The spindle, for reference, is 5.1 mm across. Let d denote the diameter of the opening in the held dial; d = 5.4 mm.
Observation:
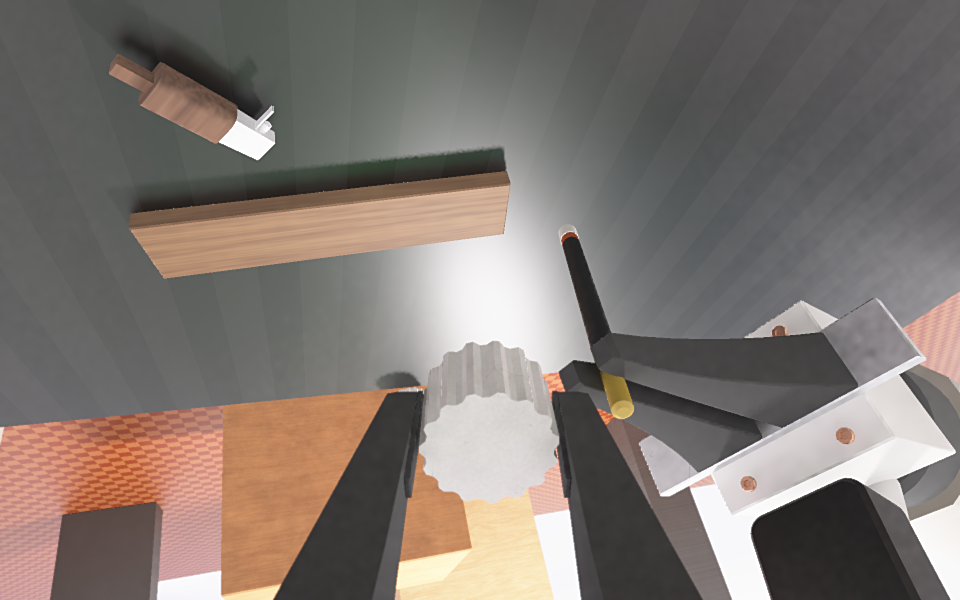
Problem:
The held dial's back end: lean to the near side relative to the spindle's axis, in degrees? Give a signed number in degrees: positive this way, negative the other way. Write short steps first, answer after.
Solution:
If it were straight, the held dial would be seen about 37° from end-on
It's seen about 35° from end-on
Its back end leans 37 - 35 = 2° to the near side, so its leading end points to the far side
So: 2
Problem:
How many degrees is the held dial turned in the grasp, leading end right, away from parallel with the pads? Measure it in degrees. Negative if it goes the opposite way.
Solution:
-2
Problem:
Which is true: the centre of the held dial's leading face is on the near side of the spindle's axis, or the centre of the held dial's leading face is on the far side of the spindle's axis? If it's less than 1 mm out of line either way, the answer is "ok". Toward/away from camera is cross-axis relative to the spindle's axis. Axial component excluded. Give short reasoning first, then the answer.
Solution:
Leading end at (486, 393), spindle at (623, 412)
Gap along the axis ≈ 0.8 mm
Pushed straight on, it lands at (486, 391)
Its miss has a component of 40.8 px to the near side
Scale that way ≈ 3.6 px/mm
Offset = 40.8 / 3.6 = 11.3 mm
So: Near side
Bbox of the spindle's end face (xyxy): [616, 407, 630, 417]
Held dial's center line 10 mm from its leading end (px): (488, 422)
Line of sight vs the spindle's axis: 40 degrees
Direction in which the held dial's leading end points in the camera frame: [-0.04, -0.45, 0.89]
